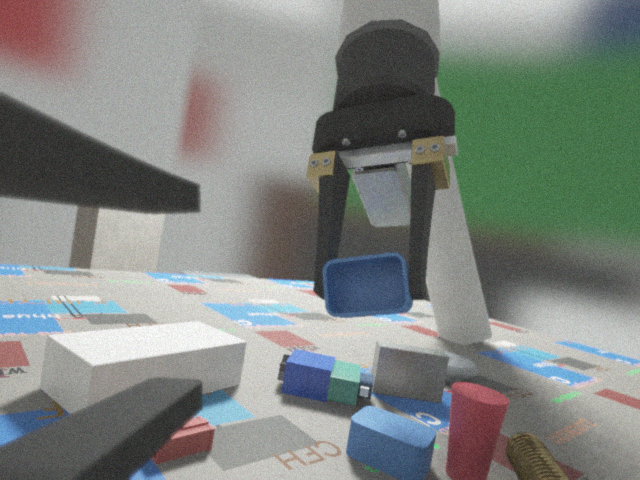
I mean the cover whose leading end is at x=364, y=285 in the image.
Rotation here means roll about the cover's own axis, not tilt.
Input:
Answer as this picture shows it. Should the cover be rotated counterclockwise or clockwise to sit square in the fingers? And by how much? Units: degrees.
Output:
5.8 degrees clockwise
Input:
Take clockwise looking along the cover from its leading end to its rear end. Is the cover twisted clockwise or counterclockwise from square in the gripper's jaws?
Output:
counterclockwise
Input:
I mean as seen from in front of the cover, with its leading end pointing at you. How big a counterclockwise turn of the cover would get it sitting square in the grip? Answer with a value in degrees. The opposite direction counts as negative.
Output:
-5.8
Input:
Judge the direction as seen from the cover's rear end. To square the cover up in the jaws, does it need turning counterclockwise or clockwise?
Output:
counterclockwise
